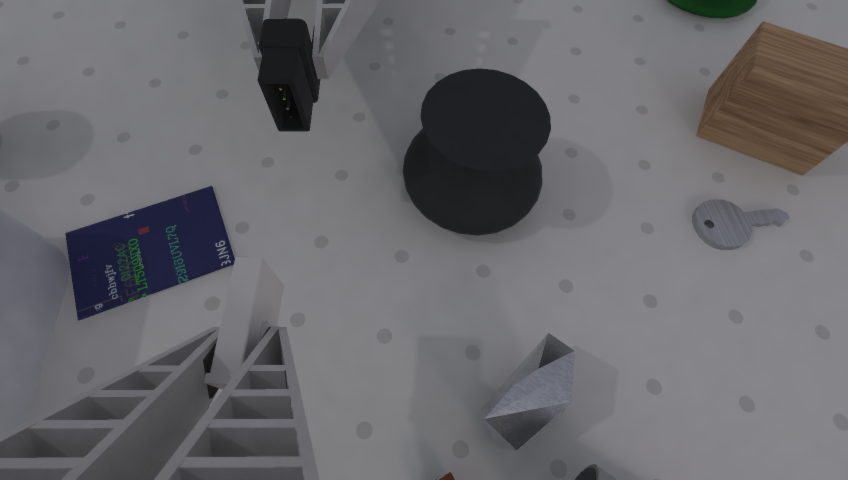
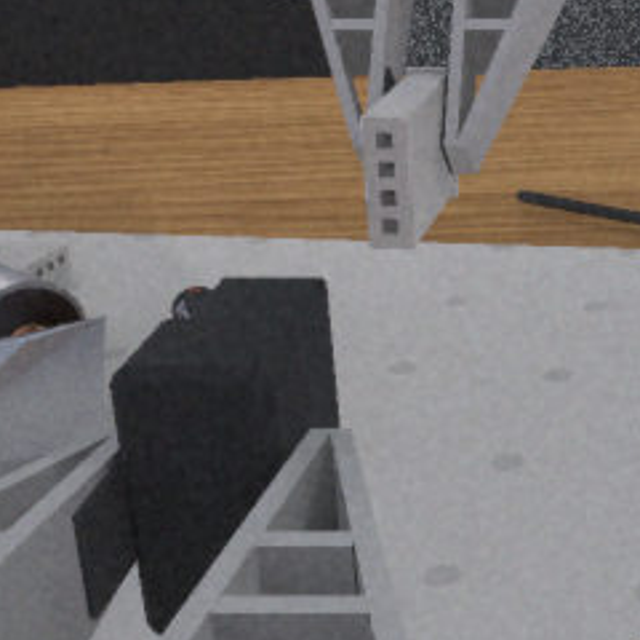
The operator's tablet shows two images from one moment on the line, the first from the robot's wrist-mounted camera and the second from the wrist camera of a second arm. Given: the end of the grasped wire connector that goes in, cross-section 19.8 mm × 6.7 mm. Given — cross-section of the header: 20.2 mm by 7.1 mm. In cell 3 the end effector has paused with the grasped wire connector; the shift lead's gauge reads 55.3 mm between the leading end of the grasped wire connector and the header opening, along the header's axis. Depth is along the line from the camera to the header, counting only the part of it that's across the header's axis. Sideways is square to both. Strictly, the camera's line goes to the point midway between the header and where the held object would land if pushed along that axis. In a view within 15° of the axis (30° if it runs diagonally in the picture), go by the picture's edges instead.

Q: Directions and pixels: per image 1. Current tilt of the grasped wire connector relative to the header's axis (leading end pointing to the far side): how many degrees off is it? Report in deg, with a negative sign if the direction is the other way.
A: -1.8
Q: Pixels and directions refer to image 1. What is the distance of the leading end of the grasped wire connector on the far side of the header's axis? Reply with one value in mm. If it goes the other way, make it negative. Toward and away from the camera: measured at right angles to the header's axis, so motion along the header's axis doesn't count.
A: -3.3
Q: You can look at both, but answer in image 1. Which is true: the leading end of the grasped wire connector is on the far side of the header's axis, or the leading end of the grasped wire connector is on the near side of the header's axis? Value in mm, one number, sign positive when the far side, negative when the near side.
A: -3.3
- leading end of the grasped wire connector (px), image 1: (261, 271)
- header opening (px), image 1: (285, 107)
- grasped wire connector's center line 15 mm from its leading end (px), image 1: (250, 330)
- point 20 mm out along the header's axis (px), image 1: (277, 161)
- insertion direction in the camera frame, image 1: [0.00, -0.90, 0.44]
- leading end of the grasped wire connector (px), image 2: (387, 184)
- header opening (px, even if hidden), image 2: (285, 383)
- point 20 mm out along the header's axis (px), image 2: (335, 304)
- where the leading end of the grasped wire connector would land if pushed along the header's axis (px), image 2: (270, 356)
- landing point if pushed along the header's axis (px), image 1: (286, 100)
